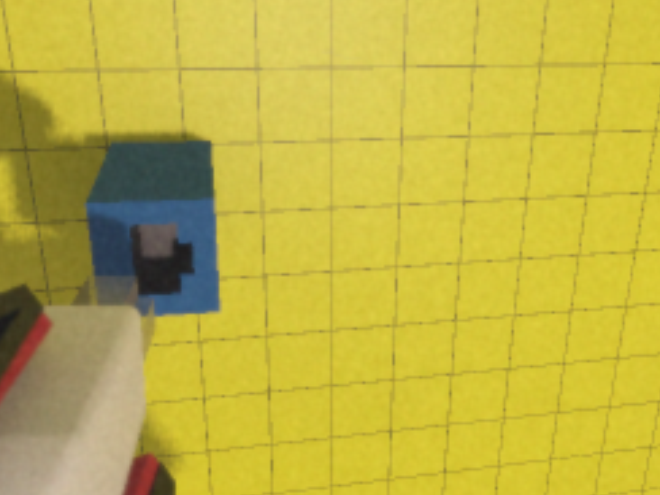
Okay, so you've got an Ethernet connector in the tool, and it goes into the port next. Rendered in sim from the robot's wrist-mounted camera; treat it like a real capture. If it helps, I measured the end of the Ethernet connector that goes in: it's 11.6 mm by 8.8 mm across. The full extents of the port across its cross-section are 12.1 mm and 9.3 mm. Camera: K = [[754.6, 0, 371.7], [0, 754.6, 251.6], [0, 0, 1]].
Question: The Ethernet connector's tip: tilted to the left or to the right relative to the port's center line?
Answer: right

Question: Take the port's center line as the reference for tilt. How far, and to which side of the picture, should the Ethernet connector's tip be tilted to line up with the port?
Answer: 5° to the left

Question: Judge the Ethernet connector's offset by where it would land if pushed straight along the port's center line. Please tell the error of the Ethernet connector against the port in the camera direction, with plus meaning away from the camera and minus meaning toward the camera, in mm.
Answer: +4.1 mm

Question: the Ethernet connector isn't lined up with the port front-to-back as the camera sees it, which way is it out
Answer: back, away from the camera

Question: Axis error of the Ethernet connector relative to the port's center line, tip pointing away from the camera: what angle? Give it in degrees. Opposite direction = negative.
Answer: 1

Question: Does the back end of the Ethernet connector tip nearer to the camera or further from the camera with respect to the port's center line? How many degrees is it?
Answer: 1 deg nearer

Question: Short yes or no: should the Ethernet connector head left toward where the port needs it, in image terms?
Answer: No

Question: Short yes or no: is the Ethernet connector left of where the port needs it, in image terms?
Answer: Yes

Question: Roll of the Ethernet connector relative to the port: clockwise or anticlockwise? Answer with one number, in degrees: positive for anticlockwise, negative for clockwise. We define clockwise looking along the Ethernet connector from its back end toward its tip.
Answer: -1
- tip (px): x=115, y=312
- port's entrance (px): x=156, y=260
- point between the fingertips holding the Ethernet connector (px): x=53, y=409
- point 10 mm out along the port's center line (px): x=152, y=286
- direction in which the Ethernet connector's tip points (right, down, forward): [-0.12, -0.35, 0.93]
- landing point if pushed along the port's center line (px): x=123, y=279
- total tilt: 5 deg
